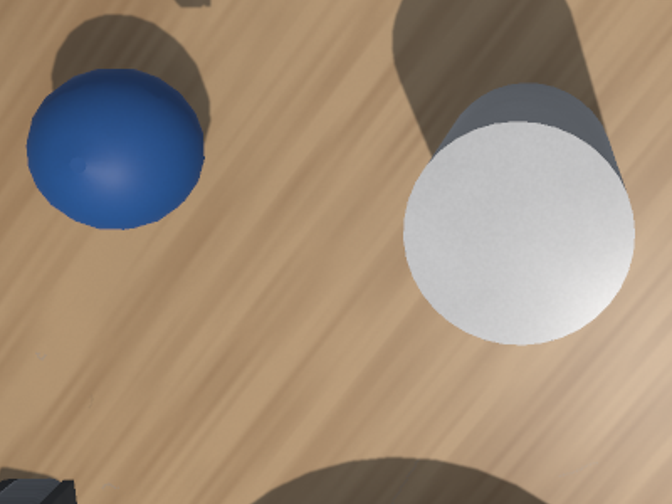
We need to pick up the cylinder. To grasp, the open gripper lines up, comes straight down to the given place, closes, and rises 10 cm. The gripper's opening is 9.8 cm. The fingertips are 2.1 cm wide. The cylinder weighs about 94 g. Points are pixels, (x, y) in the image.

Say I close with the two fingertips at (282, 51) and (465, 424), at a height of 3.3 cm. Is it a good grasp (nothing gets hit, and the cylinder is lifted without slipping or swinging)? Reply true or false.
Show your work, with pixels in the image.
Way in: clear.
Between the pads: nothing. They close 0.3 cm to the side of it.
Answer: false
